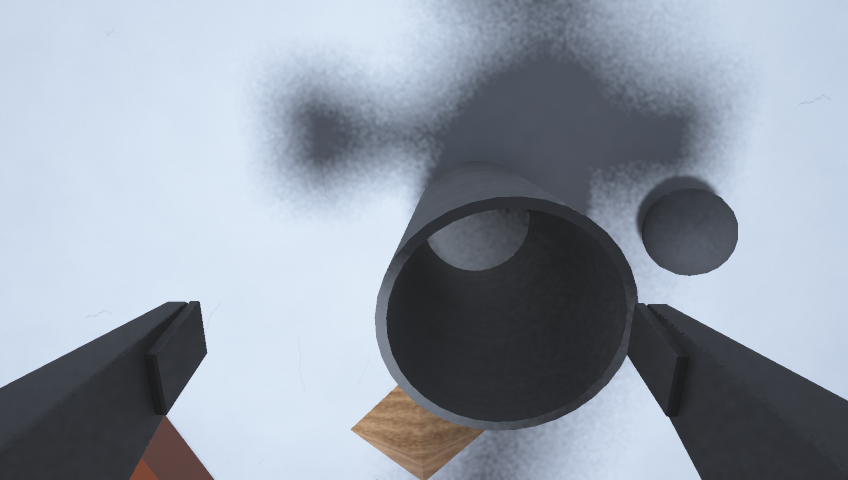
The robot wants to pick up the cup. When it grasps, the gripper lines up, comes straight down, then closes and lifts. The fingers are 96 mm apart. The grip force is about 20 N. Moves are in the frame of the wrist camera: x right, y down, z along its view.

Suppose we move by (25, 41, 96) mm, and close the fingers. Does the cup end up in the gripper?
No.
